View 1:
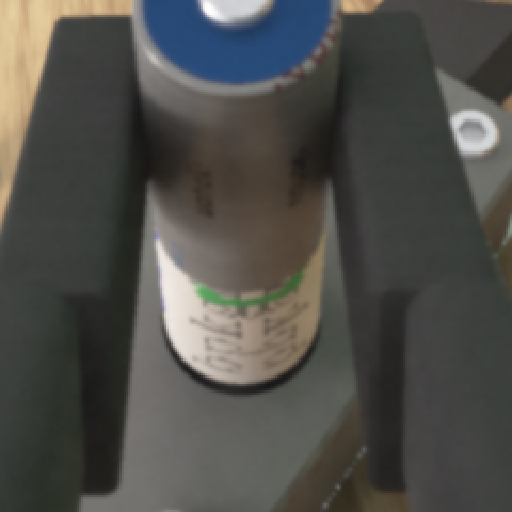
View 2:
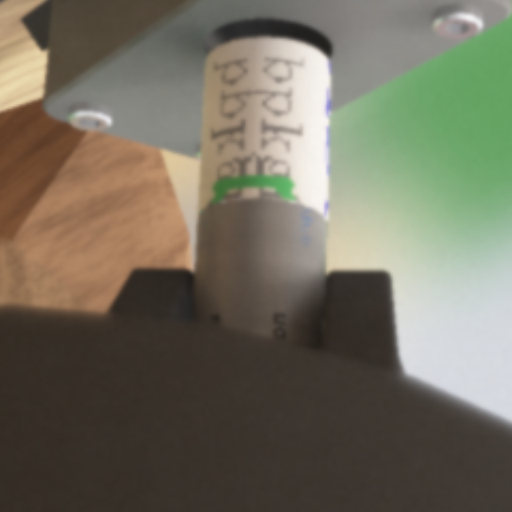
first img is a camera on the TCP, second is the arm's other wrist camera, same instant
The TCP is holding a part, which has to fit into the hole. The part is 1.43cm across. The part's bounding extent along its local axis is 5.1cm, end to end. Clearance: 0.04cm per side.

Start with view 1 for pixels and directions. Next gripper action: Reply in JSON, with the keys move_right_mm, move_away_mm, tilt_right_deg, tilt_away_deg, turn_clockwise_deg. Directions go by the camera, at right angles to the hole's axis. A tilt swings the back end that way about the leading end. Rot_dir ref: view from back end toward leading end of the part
{"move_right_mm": 0.0, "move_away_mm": 0.1, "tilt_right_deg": 0, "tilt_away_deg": 0, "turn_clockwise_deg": 0}
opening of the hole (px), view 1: [241, 315]
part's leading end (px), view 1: [241, 308]
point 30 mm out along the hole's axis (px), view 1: [239, 157]
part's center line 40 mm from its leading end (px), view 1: [238, 79]
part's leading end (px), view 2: [268, 62]
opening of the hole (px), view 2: [268, 48]
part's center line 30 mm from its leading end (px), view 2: [259, 313]
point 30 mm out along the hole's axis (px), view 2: [259, 297]
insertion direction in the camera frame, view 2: [0.01, -0.91, 0.41]
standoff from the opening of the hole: 2 mm
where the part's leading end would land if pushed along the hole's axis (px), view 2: [268, 48]
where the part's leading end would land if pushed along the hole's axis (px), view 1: [241, 316]
